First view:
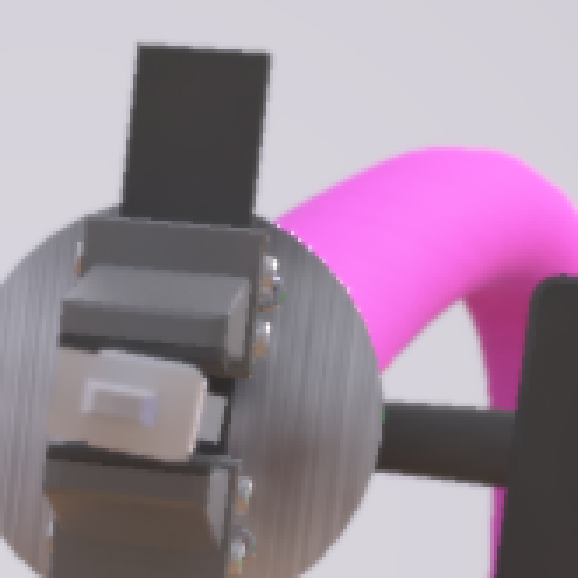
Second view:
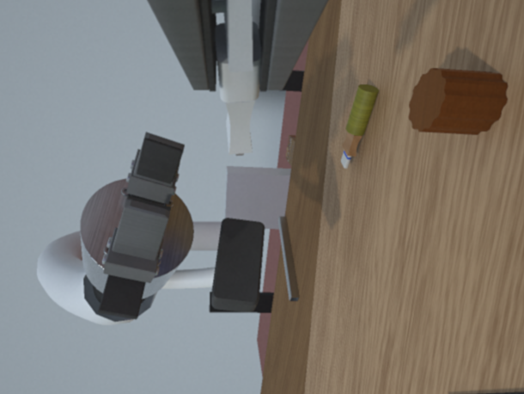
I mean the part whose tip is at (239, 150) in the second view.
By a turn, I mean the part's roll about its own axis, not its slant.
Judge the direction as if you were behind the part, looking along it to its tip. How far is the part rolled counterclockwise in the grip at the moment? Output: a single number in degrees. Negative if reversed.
5

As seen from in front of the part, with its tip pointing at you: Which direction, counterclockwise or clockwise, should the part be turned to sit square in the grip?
Counterclockwise
